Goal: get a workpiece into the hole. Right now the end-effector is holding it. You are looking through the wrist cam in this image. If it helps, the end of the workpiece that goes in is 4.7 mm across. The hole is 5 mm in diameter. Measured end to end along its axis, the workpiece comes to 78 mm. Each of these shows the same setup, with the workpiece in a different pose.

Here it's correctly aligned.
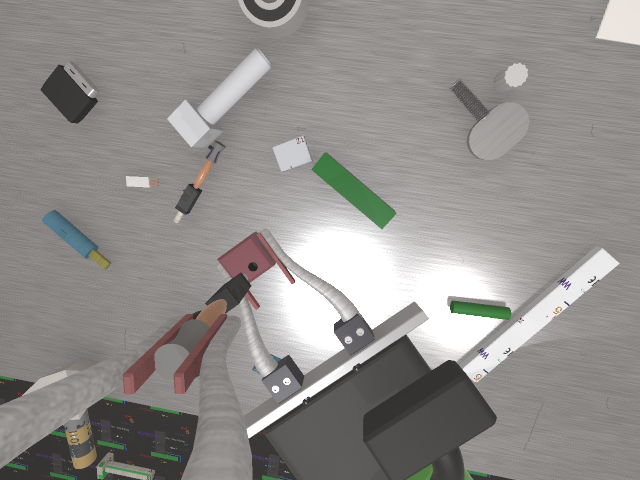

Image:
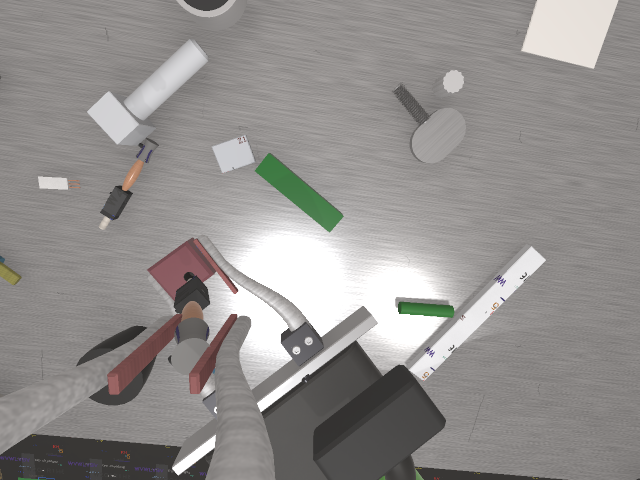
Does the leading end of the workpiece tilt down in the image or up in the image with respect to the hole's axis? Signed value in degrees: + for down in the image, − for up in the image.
+1
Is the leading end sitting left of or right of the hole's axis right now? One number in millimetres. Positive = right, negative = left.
+3.7
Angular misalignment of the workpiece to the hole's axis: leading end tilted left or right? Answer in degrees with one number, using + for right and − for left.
-12

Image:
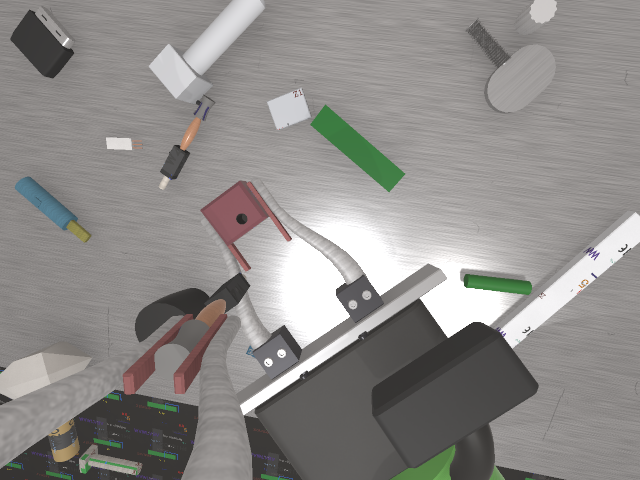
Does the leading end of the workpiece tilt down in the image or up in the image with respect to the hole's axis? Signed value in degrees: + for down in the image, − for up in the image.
0
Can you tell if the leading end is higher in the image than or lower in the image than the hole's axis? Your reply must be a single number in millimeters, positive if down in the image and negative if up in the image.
+28.3
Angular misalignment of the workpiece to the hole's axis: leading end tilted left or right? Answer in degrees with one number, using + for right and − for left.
-1

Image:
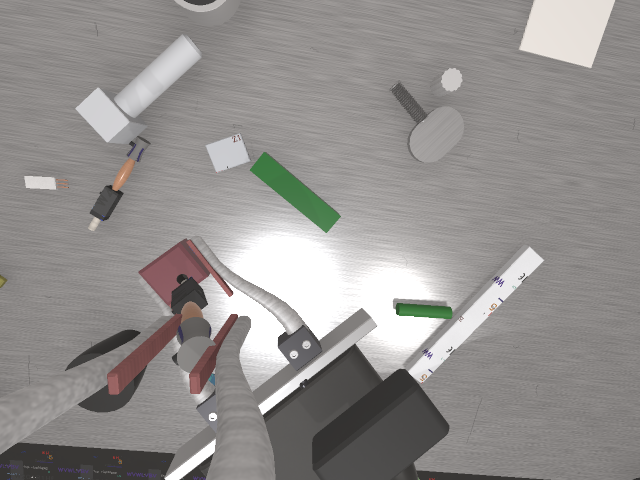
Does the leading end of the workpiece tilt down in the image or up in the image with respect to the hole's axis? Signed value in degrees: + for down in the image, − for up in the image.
+1
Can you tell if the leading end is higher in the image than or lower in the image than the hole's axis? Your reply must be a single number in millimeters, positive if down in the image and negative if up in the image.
+1.0
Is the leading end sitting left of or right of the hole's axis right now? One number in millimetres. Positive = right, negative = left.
+3.0
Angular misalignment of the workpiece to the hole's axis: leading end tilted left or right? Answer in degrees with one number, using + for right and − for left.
-14

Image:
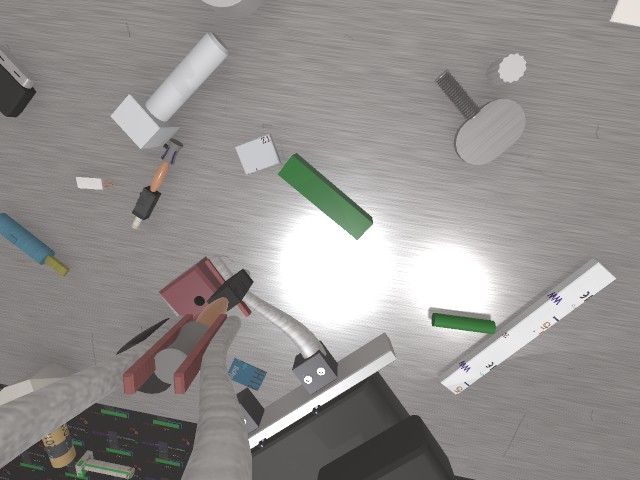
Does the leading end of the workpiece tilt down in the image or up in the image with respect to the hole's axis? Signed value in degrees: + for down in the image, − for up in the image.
+3
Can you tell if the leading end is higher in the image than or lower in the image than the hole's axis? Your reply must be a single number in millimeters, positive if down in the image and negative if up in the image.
-13.9
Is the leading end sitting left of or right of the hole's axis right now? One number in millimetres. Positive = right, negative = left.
+23.2
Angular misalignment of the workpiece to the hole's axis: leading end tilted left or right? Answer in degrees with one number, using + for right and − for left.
+1

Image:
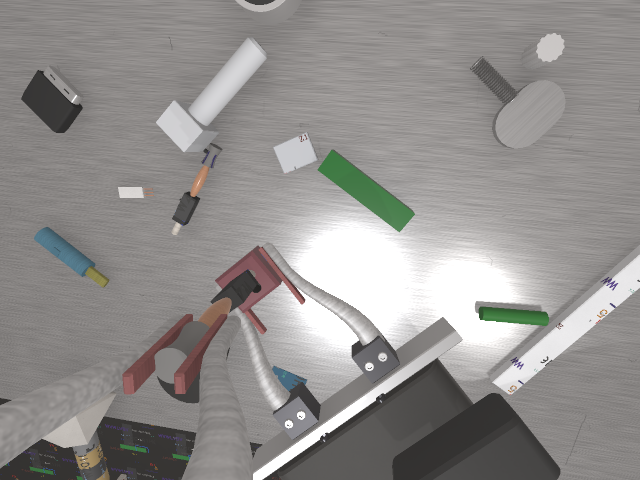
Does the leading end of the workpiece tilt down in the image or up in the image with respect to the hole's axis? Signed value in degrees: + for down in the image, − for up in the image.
-1
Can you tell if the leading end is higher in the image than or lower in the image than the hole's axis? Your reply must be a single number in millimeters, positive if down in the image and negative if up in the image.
-6.6
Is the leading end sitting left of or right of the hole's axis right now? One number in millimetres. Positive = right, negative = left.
-2.2
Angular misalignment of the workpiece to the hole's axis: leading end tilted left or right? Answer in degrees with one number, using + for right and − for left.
+2

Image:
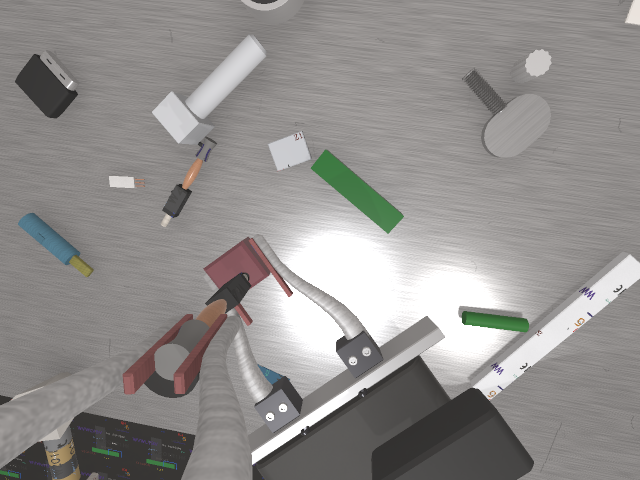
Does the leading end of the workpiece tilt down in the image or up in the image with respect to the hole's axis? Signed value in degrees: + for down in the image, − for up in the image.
0
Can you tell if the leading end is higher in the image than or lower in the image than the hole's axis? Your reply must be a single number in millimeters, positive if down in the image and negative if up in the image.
0.0
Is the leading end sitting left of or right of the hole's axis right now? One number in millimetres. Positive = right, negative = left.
-0.1
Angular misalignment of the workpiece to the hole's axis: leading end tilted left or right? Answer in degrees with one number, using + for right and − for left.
0

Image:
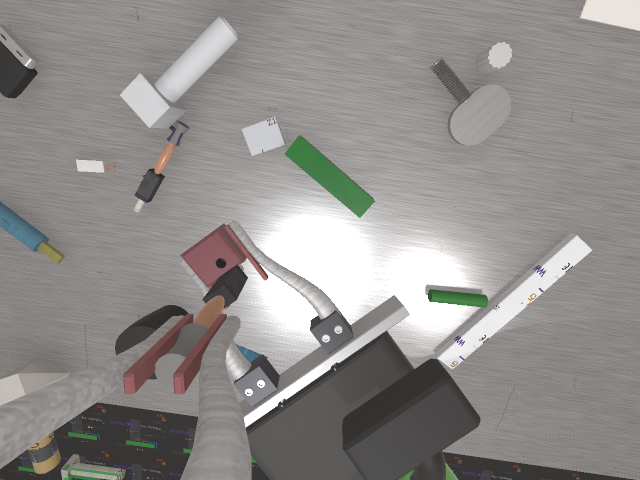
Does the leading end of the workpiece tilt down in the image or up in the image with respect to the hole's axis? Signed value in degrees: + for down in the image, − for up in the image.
-2
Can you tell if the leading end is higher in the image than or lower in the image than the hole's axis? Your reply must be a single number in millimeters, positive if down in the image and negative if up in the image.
+0.3
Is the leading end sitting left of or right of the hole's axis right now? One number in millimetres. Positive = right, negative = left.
+10.4
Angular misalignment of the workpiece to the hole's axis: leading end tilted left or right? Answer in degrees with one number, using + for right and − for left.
+3
